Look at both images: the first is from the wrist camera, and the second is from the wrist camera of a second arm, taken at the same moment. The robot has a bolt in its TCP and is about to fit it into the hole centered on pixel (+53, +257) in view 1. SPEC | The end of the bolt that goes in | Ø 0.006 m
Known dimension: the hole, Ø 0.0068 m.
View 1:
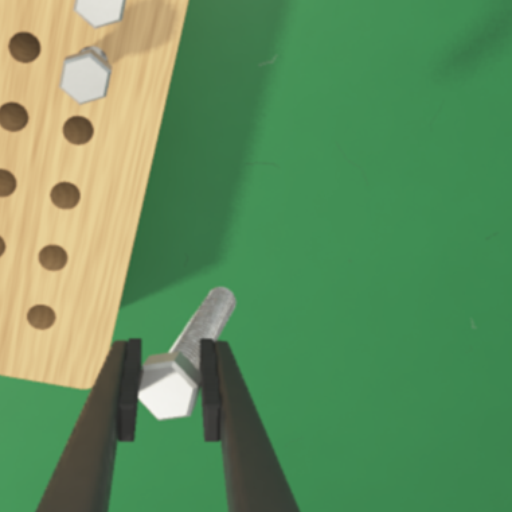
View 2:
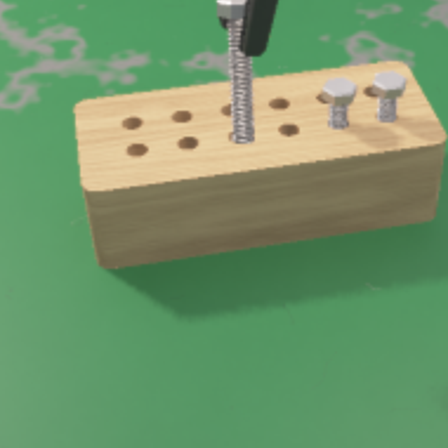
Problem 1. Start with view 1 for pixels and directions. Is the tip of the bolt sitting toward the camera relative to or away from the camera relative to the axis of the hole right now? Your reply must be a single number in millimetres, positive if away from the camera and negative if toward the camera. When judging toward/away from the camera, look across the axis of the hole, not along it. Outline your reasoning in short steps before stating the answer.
View 1: tip at [221, 300], hole at [53, 257]
View 2: tip at [243, 141], hole at [188, 143]
Let g be the gap along the axis, d the offset away from view 1's camera, and s the offset to the right in view 1
s ≈ 36.2 mm
In view 1 it looks -0.5 mm out along the axis: 0.49 g + 0.86 d - 0.17 s = -0.5
In view 2 it looks -0.6 mm out along the axis: 0.8 g - 0.11 d - 0.59 s = -0.6
Solving: g = 24.9 mm, d = -7.6 mm
Final answer: -7.6
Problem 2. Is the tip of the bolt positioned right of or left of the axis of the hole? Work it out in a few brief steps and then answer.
Tip at [221, 300], hole at [53, 257]
Gap along the axis ≈ 24.7 mm
Pushed straight in, it lands at [216, 242]
Its miss has a component of 160.9 px right
Scale that way ≈ 4.45 px/mm
Offset = 160.9 / 4.45 = 36.2 mm
Final answer: right
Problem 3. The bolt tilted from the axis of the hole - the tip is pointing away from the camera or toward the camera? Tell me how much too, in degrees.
away, 5°
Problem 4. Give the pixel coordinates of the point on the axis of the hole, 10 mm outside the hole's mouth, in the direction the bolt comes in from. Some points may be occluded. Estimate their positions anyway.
[46, 280]
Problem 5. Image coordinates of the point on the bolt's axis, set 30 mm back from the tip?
[177, 373]
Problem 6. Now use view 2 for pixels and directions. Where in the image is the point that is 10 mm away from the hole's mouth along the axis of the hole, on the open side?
[185, 115]
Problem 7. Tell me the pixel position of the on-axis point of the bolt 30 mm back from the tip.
[239, 24]
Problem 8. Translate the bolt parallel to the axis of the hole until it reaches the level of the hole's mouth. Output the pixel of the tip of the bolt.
[246, 212]
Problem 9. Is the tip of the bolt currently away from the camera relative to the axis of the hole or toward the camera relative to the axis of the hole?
toward
